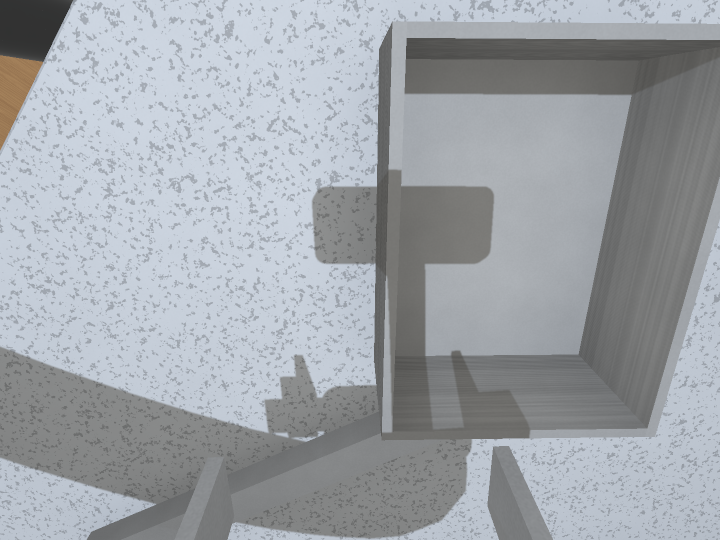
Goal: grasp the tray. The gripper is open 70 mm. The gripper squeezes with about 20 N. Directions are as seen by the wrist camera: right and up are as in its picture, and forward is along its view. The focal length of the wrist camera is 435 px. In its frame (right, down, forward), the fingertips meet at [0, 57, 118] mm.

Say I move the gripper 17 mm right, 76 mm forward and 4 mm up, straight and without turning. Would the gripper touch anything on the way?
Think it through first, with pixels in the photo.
Path of the gripper's tip: [360, 478] to [397, 387]
Height above the table: 101 mm to 28 mm
After 47 mm, a finger hits the tray at [480, 430].
Answer: Yes

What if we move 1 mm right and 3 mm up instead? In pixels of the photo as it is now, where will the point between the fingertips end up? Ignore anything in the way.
[363, 468]

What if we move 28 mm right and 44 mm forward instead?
[435, 422]

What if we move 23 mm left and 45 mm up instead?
[273, 312]

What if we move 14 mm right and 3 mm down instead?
[410, 490]
